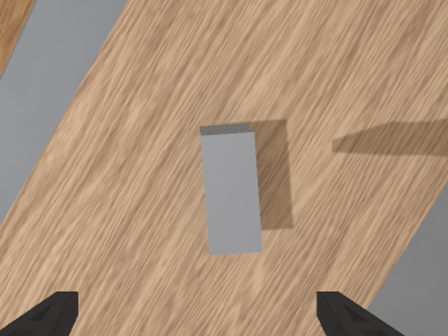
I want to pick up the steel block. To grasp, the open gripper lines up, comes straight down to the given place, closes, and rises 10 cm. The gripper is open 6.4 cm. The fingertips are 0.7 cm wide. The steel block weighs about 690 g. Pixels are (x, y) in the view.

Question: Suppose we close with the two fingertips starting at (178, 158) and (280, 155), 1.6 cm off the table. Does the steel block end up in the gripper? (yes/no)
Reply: yes
